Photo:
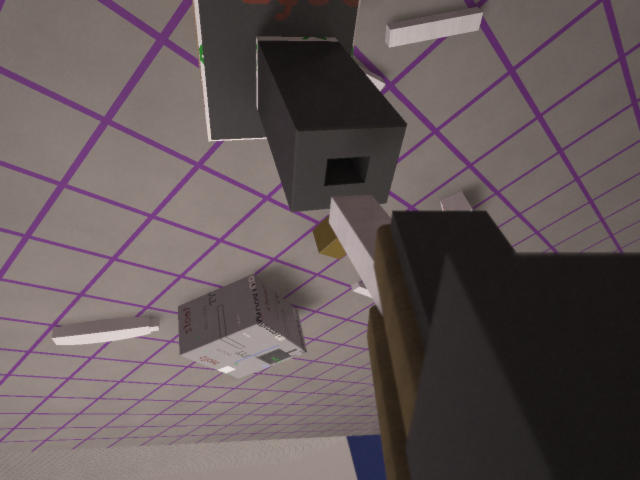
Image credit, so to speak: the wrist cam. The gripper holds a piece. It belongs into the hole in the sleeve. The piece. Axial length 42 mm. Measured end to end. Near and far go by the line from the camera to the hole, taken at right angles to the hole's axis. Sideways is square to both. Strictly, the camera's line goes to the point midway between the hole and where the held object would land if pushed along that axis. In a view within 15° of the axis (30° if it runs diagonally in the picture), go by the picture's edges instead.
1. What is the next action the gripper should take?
Swing the piece's rear end 5 degrees left and 10 degrees farther from the camera, pivoting on its tip. Roll it 2 degrees counterclockwise, as seen from its rear end. Shift the piece 3 mm right and 1 mm closer to the camera. Then slide it straight in.
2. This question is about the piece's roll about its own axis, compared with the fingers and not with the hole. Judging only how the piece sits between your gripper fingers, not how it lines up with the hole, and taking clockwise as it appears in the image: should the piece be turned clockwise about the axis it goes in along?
No
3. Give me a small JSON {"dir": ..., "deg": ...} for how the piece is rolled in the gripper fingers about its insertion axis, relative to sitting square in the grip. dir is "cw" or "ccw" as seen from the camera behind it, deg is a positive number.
{"dir": "cw", "deg": 5}
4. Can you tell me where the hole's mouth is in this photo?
(346, 171)
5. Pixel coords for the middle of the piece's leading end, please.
(350, 208)
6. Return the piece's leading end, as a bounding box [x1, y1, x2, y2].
[328, 194, 371, 222]
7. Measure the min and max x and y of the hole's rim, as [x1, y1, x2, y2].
[323, 156, 370, 186]
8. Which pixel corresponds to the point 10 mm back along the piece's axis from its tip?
(369, 236)
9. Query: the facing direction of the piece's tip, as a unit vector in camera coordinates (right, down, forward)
[-0.26, -0.53, 0.81]
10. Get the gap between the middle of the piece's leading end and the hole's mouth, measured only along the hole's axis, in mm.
9 mm
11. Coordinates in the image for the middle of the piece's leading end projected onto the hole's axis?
(361, 199)
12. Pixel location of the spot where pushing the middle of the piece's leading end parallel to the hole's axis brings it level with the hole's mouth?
(336, 180)
